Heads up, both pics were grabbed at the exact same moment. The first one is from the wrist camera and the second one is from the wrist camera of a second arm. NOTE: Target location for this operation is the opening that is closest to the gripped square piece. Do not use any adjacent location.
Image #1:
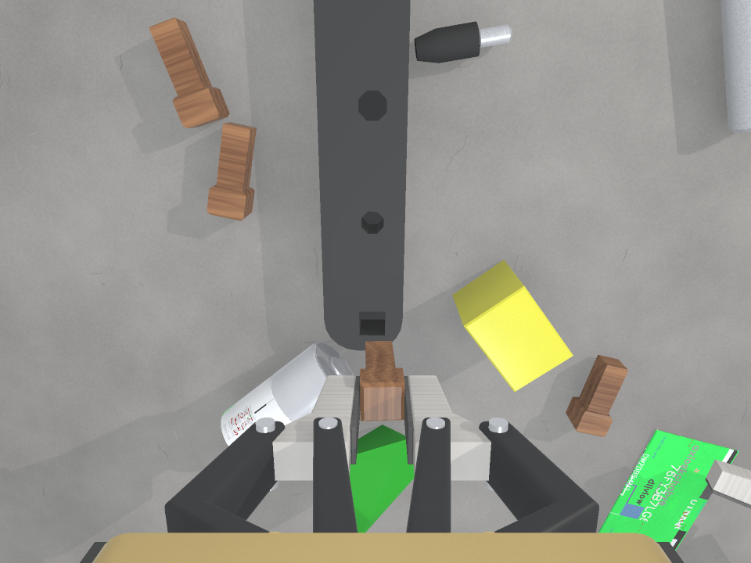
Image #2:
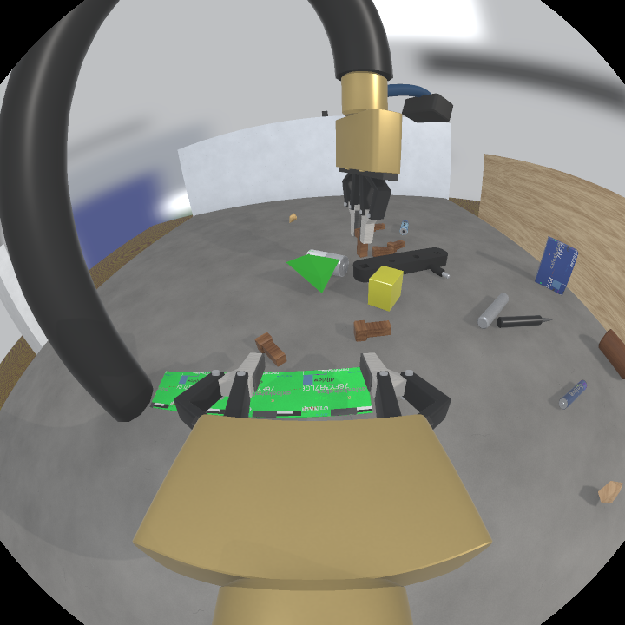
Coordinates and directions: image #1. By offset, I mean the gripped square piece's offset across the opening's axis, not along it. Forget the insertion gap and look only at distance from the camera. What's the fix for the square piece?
Move it toward the camera.
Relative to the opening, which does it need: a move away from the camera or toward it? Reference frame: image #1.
toward
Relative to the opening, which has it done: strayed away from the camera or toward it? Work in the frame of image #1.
away
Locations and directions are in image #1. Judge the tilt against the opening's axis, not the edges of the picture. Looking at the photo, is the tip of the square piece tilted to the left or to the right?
To the left.
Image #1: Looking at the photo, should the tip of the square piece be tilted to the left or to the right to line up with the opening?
To the right.
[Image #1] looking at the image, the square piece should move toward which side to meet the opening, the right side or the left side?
the left side
